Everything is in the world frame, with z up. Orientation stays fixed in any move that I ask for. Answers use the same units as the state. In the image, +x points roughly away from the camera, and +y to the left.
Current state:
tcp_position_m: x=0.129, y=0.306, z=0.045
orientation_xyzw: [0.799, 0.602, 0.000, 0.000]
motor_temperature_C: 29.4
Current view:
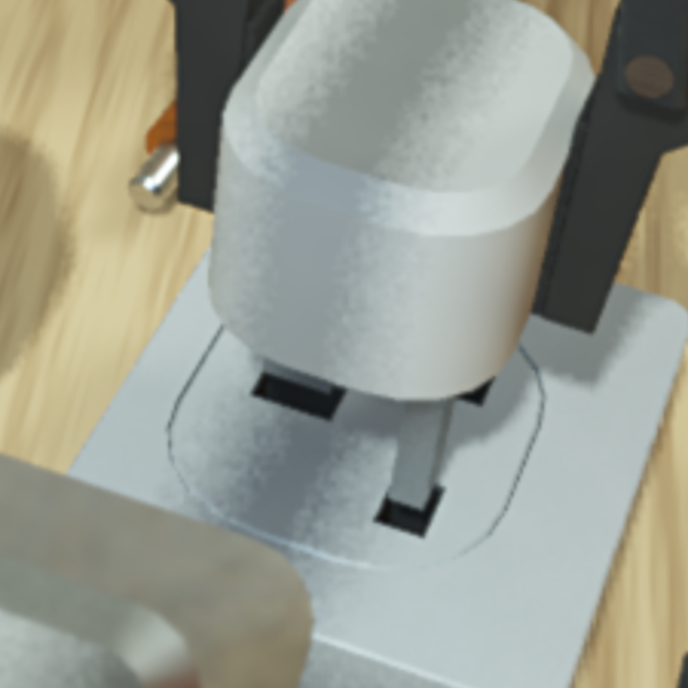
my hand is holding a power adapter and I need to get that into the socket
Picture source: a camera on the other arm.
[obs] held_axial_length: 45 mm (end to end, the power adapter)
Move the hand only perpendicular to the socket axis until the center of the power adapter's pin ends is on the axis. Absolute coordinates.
x=0.129, y=0.306, z=0.045

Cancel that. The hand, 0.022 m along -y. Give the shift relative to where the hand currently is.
x=0.000, y=-0.022, z=0.000

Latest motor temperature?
29.4 C
